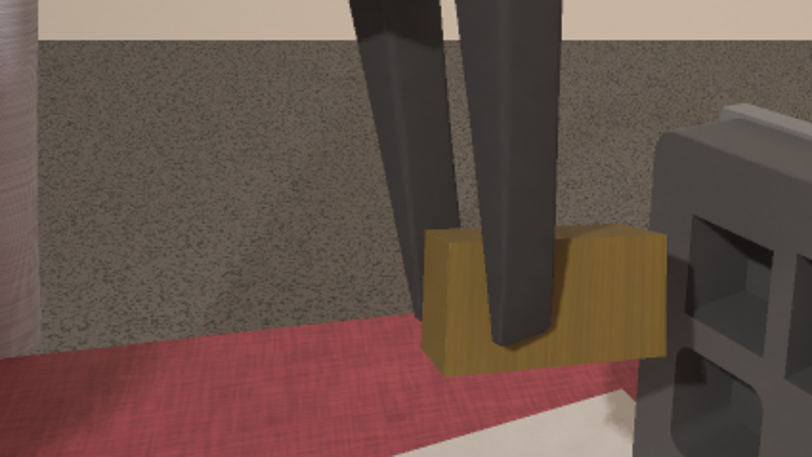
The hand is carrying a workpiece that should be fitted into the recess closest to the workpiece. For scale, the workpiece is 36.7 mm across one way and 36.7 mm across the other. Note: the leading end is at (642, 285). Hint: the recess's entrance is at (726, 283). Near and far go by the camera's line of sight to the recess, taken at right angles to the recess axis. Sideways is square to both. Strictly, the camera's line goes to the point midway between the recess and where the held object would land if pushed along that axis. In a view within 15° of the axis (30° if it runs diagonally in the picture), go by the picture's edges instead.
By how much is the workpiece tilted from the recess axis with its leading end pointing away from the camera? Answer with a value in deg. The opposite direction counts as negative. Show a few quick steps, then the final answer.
If it were straight, the workpiece would be seen about 52° from end-on
It's seen about 66° from end-on
Its back end leans 66 - 52 = 14° away from the camera, so its leading end points towards the camera
=> -14
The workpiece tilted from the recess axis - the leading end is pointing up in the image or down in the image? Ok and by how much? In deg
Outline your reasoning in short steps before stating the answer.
Leading end at (642, 285)
50 mm back along its center line: (494, 294)
If it were straight, that would be at (514, 327)
The difference has a component of 39.0 px up in the image
At about 3.44 px/mm, that's 39.0 / 3.44 = 11.3 mm
Its back end leans asin(11.3 / 50) = 13° that way, so its leading end points down in the image
=> Down, 13°
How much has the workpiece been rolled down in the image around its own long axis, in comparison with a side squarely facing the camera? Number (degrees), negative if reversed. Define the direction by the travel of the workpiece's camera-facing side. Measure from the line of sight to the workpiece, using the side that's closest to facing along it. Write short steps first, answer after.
Across its leading end, its midline runs from (641, 343) to (643, 228)
Square to the camera, that would run from (645, 344) to (639, 228)
So it's rolled about 10° down in the image
=> +10
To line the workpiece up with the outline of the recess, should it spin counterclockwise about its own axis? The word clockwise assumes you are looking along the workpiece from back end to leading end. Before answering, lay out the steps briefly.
Across its leading end, its midline runs from (641, 343) to (643, 228)
Matched to the recess, that would run from (635, 337) to (649, 232)
So it's rolled about 16° counterclockwise
=> No
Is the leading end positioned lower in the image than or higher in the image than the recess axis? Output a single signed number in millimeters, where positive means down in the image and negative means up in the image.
-8.1
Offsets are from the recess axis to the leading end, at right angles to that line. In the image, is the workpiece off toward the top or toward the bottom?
Top
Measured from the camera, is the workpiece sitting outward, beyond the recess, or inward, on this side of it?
Outward
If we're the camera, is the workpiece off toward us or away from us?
away from us
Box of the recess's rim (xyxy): [684, 213, 773, 358]
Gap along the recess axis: 27.7 mm
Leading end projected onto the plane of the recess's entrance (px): (701, 266)
